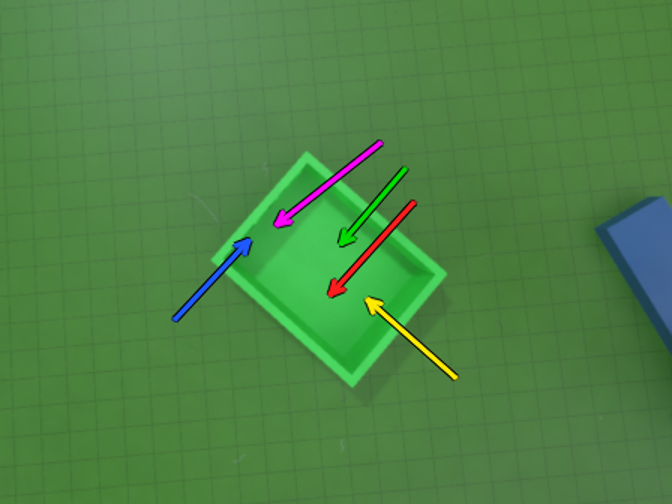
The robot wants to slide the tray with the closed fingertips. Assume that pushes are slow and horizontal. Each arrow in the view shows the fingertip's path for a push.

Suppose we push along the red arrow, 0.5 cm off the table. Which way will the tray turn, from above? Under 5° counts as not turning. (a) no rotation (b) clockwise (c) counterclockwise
b
